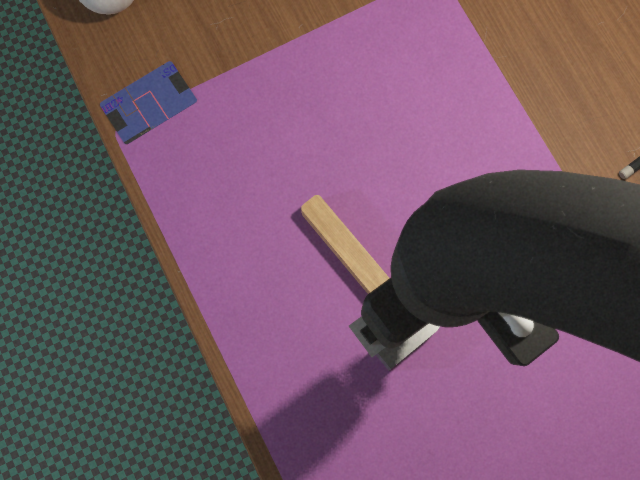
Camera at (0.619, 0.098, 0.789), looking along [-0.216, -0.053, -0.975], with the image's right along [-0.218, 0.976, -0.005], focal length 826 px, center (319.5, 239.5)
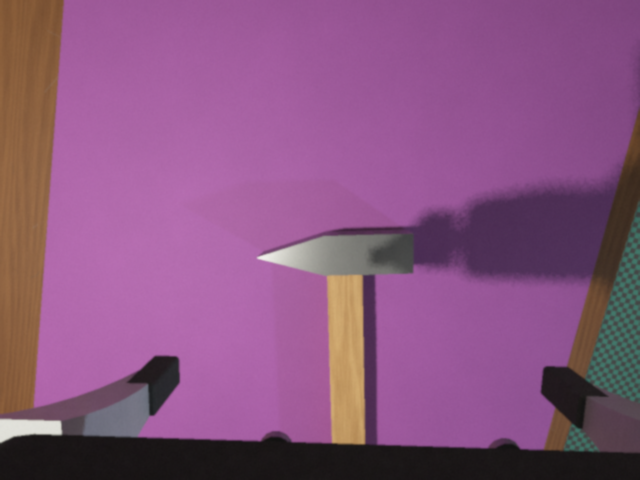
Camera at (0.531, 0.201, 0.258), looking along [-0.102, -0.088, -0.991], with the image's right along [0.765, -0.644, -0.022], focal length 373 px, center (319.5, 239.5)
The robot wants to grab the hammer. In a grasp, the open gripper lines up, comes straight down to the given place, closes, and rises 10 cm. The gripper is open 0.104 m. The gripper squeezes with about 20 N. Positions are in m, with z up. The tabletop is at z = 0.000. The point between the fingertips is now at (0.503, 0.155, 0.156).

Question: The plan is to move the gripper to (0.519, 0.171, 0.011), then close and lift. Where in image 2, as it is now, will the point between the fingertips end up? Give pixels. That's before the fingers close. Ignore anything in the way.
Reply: (344, 235)

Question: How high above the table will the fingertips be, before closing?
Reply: 0.011 m

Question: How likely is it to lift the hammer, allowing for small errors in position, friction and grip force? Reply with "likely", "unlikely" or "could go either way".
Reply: unlikely

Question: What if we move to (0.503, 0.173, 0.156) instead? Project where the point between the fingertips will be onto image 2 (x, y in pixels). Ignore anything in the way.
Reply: (318, 328)

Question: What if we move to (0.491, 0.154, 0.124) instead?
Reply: (327, 356)
